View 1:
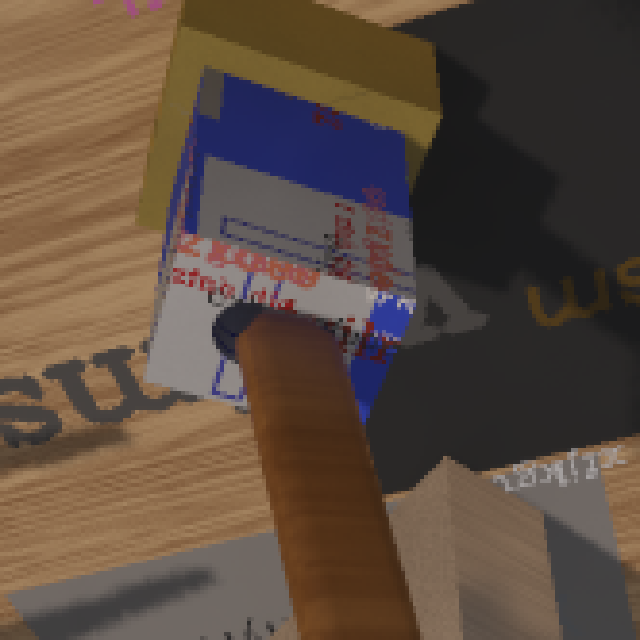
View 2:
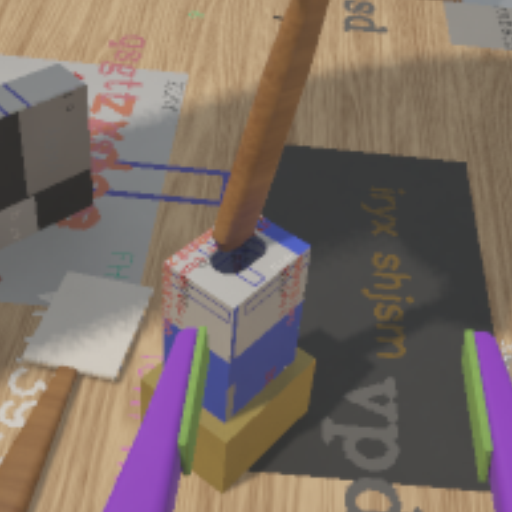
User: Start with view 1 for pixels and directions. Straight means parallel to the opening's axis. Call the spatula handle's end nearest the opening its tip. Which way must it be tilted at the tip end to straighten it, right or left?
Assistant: right

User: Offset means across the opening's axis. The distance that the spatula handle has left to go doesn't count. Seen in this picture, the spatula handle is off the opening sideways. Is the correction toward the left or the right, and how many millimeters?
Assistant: Toward the left, 1 mm

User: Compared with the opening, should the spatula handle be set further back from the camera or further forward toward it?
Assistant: Further back

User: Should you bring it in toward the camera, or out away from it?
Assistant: Out away from it

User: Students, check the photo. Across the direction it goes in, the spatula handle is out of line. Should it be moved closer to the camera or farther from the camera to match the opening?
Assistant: Farther

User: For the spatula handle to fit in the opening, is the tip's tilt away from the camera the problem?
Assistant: No
